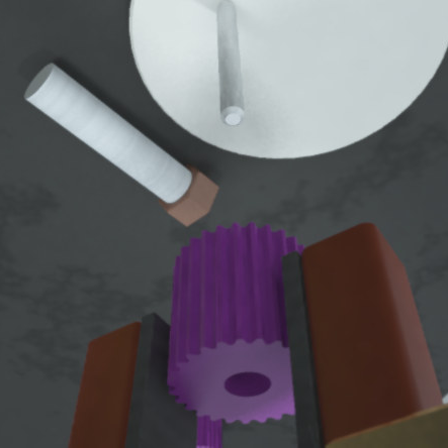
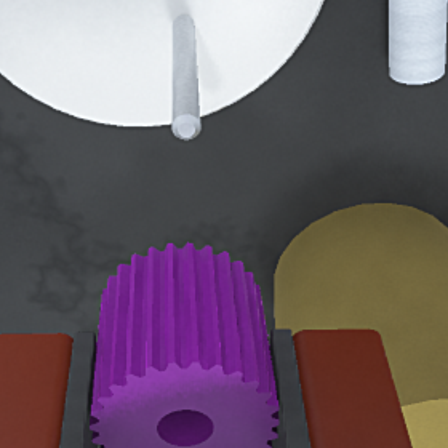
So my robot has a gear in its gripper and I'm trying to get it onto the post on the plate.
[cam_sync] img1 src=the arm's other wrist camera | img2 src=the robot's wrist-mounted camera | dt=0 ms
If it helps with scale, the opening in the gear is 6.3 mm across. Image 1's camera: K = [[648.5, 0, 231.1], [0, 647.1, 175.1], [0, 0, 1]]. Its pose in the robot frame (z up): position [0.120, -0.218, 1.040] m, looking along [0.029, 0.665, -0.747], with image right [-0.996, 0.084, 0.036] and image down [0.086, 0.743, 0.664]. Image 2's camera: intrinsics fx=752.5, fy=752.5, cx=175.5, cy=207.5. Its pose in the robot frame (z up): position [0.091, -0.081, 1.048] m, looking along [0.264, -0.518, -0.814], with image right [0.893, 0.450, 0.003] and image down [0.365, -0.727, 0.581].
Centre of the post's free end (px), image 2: [186, 130]
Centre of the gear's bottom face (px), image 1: [242, 269]
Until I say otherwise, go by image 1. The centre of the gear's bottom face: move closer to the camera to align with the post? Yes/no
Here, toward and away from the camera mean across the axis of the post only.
No
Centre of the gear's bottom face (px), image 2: [181, 305]
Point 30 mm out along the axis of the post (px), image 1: [239, 224]
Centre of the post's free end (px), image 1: [232, 119]
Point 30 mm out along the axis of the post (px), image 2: [189, 234]
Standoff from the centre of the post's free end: 42.2 mm
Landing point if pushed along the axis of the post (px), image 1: [232, 109]
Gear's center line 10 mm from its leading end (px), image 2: [183, 363]
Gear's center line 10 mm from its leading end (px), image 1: [244, 323]
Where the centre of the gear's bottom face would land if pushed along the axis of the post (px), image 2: [179, 141]
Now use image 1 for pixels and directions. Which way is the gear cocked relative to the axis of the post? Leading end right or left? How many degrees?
1 degree right
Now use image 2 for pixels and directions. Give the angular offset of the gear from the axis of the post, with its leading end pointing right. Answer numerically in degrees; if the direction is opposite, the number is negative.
-1
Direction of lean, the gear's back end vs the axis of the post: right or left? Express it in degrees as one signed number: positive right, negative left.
1
